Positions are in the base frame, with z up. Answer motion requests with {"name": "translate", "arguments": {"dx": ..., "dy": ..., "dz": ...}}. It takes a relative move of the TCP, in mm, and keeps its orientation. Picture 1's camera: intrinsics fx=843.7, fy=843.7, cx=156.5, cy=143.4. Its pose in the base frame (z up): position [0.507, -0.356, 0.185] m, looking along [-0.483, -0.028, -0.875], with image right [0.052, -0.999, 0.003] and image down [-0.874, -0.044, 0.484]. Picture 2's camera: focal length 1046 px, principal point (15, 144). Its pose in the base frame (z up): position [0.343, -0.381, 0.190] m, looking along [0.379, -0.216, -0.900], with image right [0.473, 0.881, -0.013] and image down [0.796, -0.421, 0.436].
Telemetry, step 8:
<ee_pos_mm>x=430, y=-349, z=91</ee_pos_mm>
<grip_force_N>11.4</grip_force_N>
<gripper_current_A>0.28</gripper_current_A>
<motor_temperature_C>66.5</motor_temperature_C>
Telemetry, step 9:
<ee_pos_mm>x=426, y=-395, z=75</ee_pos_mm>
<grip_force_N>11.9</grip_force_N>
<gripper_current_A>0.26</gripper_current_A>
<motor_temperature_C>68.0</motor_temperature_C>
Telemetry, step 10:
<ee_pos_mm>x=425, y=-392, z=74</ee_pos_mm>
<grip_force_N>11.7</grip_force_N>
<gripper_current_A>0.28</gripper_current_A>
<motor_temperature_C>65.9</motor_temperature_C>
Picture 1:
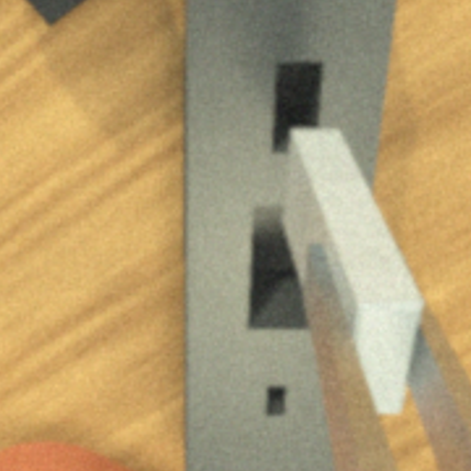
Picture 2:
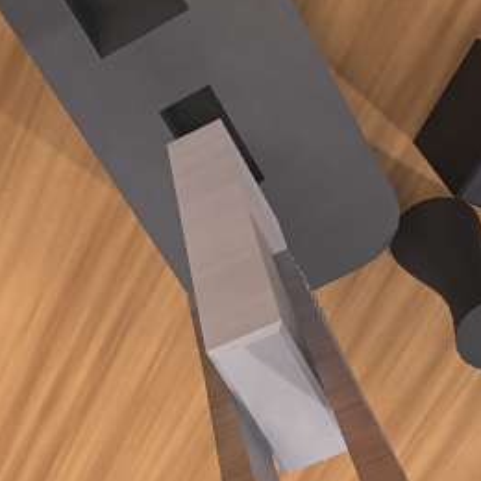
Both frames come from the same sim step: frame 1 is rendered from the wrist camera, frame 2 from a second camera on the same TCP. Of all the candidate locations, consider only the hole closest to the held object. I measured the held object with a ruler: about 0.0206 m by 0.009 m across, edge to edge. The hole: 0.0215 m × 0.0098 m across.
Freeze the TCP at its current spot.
{"name": "translate", "arguments": {"dx": 0, "dy": 0, "dz": 0}}
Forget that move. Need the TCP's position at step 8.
x=430, y=-349, z=91
